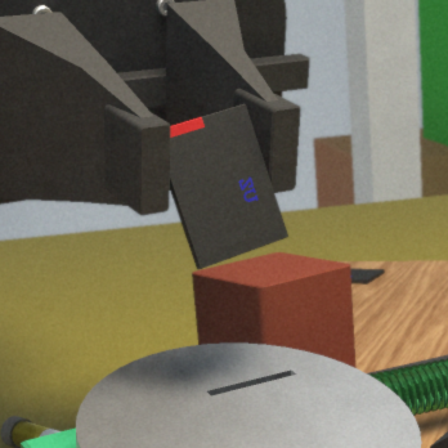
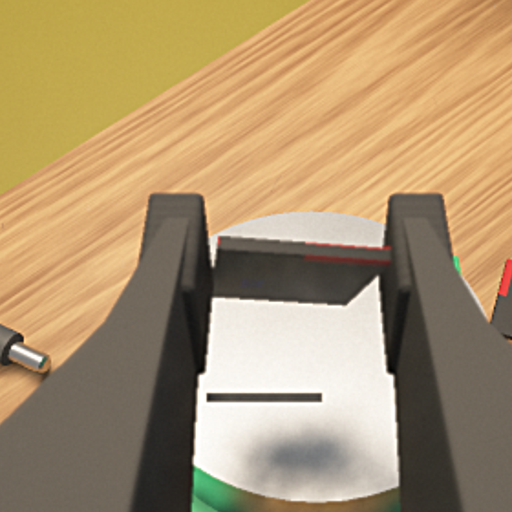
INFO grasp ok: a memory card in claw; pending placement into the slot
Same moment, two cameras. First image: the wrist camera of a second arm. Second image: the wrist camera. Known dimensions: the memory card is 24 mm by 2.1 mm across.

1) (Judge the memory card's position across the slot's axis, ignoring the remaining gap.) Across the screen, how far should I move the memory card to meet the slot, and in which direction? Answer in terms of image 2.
3.5 mm to the left
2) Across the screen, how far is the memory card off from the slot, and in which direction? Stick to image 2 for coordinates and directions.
3.5 mm to the right
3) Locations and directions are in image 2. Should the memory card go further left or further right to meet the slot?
left
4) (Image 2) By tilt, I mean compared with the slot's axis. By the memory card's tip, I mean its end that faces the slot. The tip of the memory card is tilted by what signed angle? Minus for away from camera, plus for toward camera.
-29°
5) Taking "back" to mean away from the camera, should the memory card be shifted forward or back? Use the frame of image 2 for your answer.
back
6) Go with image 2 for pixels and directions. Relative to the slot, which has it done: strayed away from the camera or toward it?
toward
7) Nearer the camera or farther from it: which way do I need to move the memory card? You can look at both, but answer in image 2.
Farther from it.
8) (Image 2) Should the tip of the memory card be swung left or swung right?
It should be swung right.
